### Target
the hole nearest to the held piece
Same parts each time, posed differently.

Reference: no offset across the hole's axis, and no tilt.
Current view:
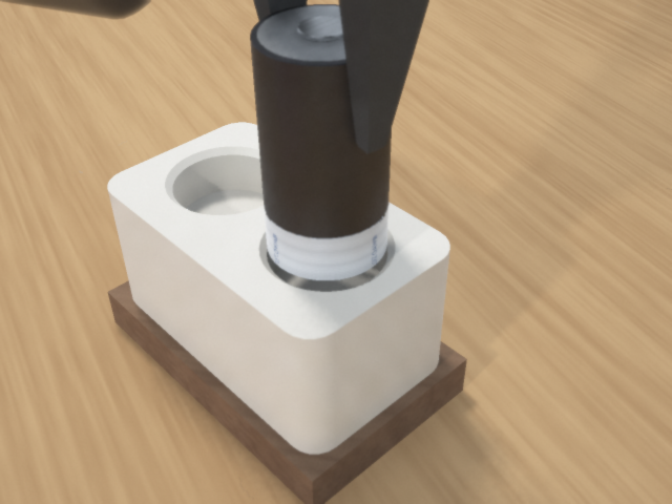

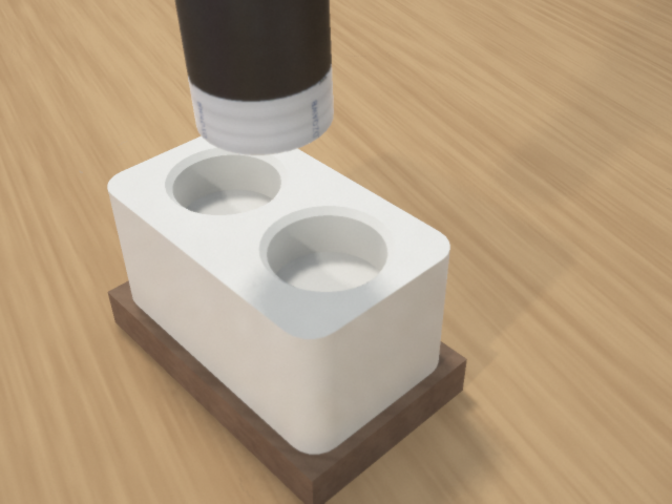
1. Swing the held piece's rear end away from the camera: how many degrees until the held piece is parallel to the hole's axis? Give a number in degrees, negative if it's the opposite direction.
2
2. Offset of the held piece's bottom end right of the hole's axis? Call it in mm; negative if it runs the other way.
-14.3
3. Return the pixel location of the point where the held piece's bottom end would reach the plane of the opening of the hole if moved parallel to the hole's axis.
x=275, y=252
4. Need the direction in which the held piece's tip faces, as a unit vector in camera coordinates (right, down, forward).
[0.03, 0.75, 0.66]
